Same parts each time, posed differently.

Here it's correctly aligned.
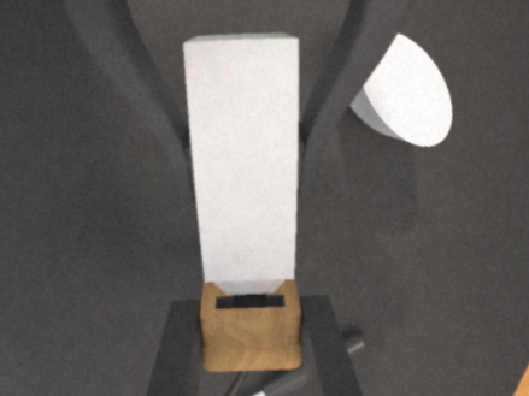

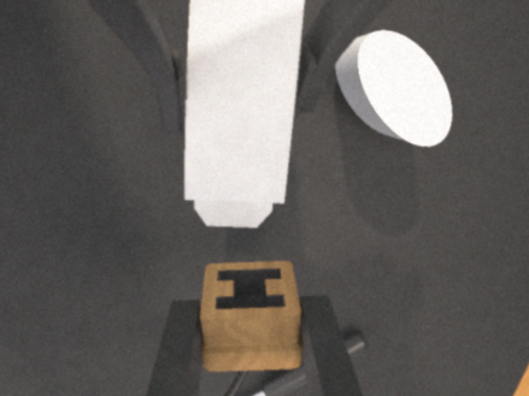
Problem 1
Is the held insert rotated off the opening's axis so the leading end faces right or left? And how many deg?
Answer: 6 deg left

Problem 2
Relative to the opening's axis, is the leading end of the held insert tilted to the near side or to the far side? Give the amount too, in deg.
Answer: 3 deg to the near side

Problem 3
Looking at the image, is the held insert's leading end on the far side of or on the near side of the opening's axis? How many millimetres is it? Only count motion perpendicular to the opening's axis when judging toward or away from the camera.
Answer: 0 mm

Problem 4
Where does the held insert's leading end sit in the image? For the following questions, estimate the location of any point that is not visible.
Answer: (231, 216)

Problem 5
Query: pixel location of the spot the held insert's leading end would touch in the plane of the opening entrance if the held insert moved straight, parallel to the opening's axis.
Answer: (235, 288)

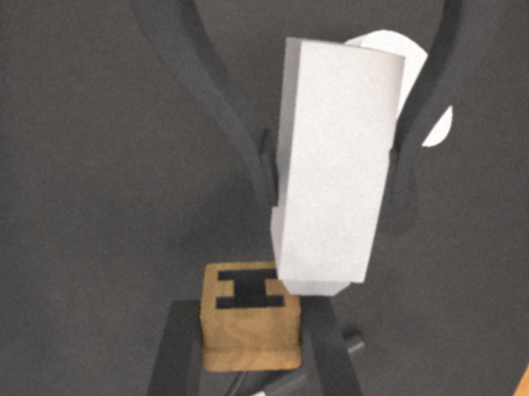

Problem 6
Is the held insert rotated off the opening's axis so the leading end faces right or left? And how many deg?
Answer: 5 deg left

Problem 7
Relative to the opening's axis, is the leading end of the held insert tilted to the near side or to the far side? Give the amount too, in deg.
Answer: 2 deg to the near side

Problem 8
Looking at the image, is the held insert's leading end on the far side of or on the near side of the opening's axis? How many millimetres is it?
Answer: 2 mm to the far side

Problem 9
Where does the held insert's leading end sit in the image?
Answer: (308, 282)

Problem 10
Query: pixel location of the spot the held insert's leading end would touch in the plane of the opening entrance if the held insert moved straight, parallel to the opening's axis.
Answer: (308, 284)

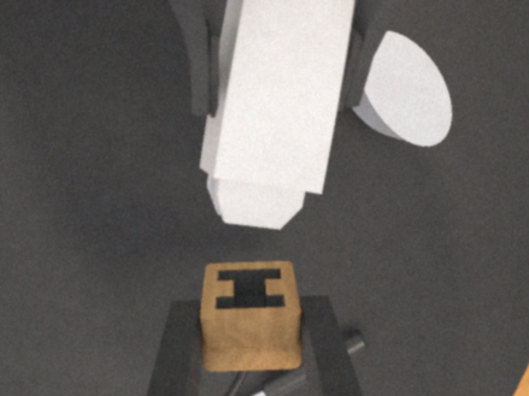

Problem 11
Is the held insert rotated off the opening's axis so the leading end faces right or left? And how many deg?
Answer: 11 deg left

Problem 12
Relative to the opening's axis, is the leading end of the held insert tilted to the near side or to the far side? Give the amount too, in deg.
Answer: 17 deg to the near side

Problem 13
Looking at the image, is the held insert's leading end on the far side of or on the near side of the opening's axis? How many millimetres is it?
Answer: 15 mm to the near side

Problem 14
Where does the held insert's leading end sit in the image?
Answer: (247, 220)

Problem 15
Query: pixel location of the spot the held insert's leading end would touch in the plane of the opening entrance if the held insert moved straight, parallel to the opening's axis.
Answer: (250, 314)
